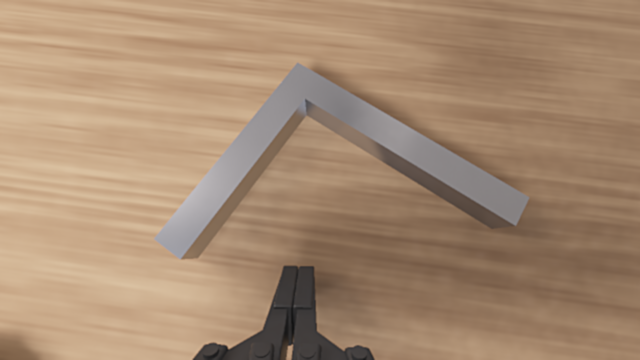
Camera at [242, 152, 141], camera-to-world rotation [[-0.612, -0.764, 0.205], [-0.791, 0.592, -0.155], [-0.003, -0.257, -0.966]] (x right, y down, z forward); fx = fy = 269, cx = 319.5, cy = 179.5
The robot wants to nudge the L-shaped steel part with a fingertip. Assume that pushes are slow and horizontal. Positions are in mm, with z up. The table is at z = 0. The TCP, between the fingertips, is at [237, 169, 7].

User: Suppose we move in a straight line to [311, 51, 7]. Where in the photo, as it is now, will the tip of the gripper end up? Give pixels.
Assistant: [383, 48]

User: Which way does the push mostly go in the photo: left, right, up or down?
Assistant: up

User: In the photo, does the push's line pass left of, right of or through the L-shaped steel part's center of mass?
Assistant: Right of it

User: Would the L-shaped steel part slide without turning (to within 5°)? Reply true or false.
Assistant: false
